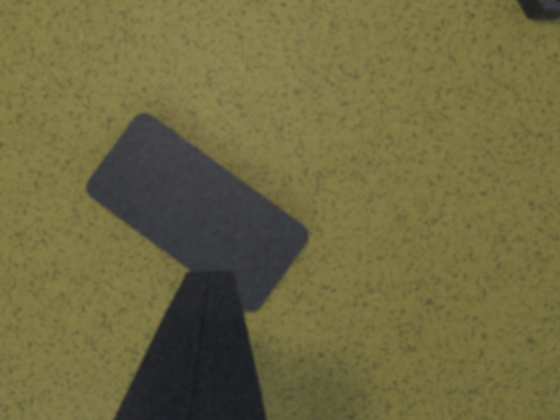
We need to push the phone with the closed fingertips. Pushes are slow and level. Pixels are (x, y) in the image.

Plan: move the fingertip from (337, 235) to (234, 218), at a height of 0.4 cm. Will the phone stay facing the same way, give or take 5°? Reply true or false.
true
